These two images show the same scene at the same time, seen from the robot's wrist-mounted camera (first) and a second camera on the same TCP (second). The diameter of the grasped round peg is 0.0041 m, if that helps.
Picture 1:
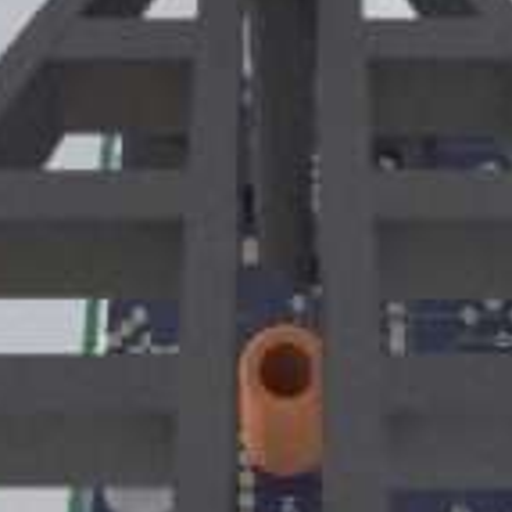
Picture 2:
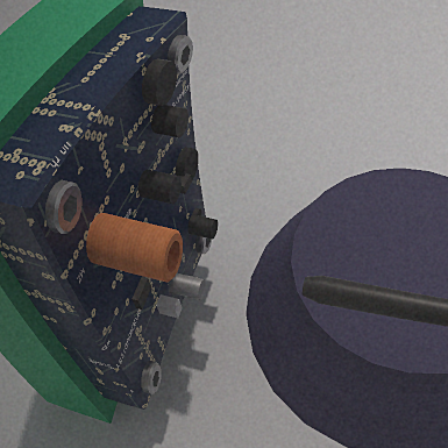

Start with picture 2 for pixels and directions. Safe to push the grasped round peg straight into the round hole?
Yes. It's lined up and straight, so guide it straight in.

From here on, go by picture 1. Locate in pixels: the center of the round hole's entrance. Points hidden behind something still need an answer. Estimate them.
x=286, y=370

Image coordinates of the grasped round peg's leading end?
x=284, y=261

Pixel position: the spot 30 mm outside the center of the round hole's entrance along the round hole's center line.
x=287, y=203

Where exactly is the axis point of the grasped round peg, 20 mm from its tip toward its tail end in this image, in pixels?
x=282, y=121

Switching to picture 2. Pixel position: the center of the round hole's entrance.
x=173, y=256

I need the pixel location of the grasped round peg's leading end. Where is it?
x=304, y=286

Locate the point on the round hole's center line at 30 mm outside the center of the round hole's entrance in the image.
x=362, y=297

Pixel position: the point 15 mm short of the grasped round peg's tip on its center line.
x=404, y=305

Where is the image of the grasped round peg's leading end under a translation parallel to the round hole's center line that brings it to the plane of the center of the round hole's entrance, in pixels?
x=172, y=256

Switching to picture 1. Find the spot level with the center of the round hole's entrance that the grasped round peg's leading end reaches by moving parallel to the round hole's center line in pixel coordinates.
x=284, y=372

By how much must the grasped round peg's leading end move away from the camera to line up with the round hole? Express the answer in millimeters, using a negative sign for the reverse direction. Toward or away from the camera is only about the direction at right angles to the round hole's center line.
0.2
